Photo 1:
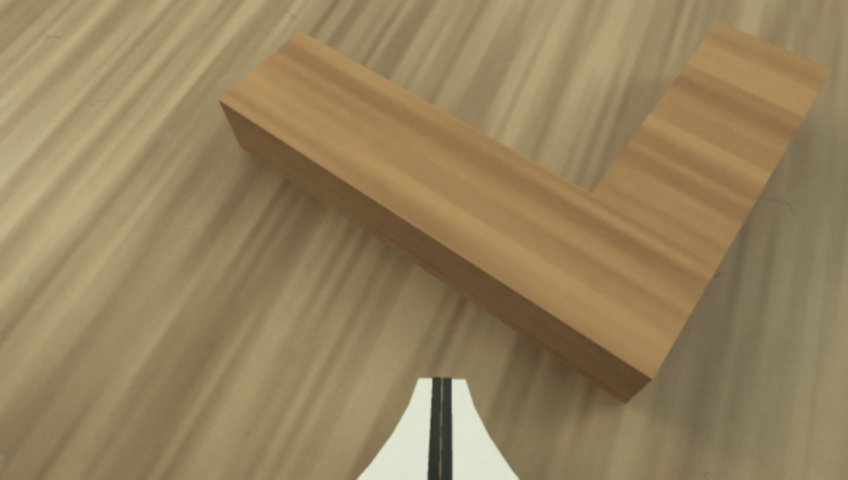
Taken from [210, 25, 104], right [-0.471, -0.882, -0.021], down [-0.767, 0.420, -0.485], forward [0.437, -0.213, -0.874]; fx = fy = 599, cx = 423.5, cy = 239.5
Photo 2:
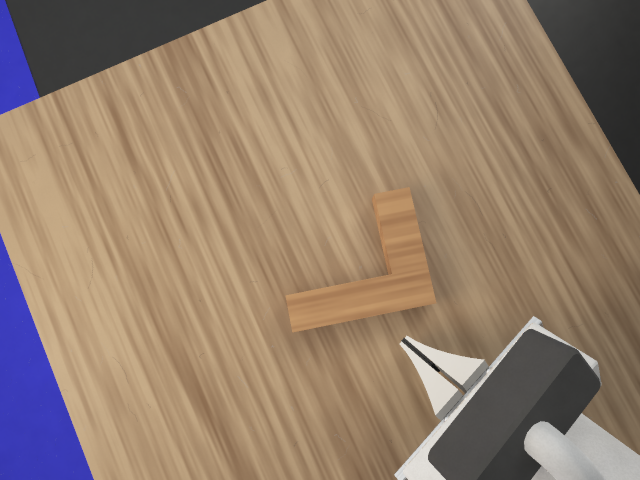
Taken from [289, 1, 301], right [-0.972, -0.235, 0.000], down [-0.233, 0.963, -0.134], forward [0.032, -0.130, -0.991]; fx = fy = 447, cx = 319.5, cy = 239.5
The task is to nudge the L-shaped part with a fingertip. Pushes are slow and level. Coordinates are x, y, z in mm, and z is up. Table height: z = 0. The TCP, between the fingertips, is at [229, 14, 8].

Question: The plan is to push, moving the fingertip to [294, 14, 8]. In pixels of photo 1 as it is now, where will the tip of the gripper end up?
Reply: [289, 128]

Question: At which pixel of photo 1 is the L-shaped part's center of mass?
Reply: [541, 180]

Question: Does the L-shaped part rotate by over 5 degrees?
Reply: Yes.

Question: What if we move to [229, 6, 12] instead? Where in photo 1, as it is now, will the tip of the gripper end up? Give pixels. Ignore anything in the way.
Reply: [487, 380]

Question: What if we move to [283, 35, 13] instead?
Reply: [196, 197]

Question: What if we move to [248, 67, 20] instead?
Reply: [29, 455]
